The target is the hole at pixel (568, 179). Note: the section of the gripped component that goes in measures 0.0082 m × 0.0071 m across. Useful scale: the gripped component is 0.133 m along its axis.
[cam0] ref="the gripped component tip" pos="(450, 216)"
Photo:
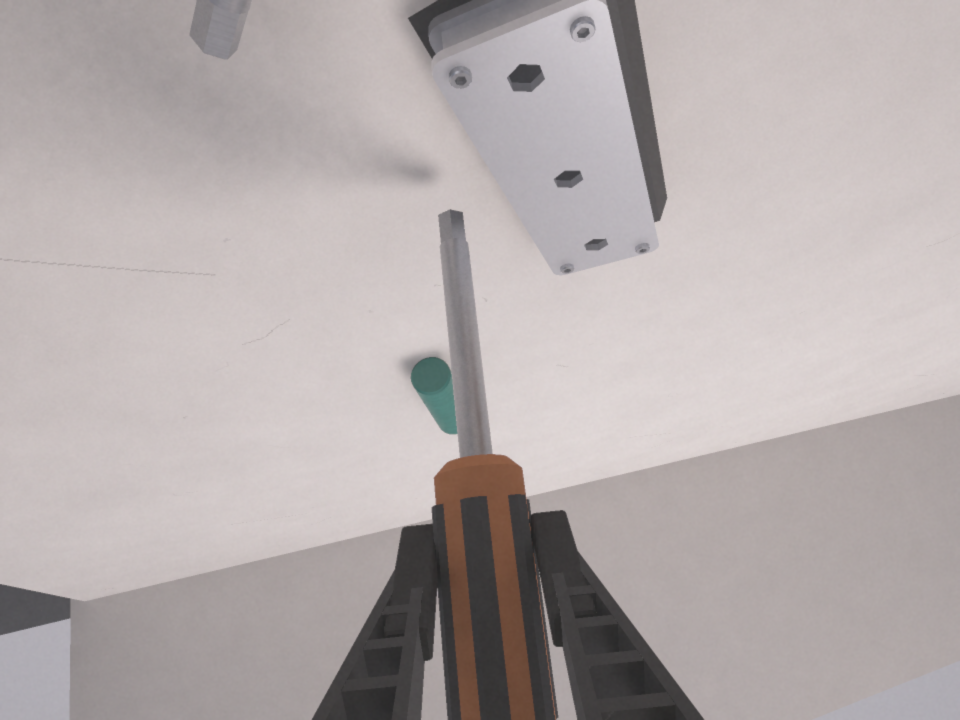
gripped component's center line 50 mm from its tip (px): (468, 380)
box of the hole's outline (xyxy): [554, 170, 583, 187]
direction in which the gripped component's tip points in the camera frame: [-0.11, -0.93, 0.36]
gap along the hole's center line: 3 mm
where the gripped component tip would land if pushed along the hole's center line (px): (450, 208)
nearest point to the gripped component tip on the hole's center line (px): (570, 187)
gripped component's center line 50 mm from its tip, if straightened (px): (466, 381)
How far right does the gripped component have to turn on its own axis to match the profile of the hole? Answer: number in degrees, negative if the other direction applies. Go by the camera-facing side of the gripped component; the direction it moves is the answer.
-19
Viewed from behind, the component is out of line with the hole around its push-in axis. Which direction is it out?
Clockwise
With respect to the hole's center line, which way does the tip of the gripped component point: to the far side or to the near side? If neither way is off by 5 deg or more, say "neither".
neither
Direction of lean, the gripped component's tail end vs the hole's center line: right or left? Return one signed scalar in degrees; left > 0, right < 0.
-1
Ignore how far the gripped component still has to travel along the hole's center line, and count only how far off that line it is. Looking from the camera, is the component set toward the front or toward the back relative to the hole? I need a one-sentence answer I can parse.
It is set toward the back.
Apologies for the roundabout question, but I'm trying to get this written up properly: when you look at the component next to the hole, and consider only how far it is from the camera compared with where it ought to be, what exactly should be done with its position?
Move it closer to the camera
